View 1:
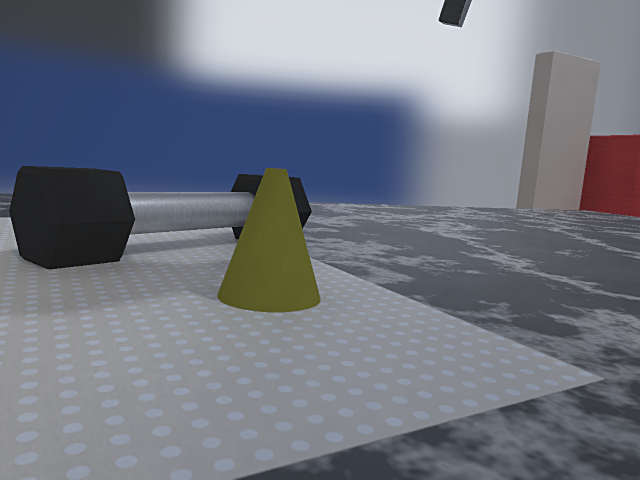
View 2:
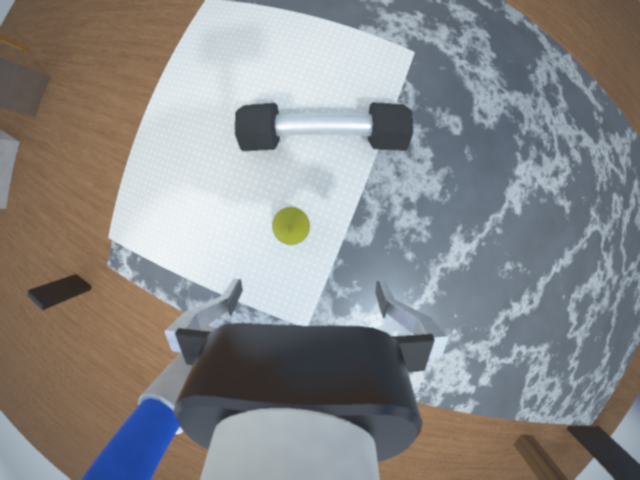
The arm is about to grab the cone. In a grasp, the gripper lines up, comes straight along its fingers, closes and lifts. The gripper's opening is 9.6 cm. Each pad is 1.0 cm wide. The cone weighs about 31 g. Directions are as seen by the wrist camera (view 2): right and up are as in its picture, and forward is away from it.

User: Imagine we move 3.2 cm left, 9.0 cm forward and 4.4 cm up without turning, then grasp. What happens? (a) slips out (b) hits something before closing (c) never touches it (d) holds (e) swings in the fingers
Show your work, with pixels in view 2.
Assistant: Open fingertips: (236, 228) and (327, 228)
Their height above the table: 3.4 cm
Way in: clear.
The fingers overlap it by 2.2 cm from their tips.
Width at the pads: 2.2 cm
Once gripped, the pads press on it about 20° from head-on.
Weight: about 31 g
Center of mass: (289, 227)
The pads can hold that.
Answer: d

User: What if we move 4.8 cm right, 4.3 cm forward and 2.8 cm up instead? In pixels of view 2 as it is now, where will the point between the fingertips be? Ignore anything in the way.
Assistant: (366, 245)

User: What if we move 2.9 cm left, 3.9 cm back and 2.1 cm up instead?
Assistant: (255, 260)

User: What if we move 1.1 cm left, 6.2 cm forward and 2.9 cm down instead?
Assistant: (299, 305)

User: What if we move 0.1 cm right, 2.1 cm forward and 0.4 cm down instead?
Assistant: (310, 286)

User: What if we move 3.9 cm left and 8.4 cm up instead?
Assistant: (254, 169)

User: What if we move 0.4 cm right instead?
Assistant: (313, 287)

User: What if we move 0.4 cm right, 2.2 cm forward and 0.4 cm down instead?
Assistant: (314, 286)

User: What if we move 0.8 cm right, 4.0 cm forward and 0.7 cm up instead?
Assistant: (320, 270)
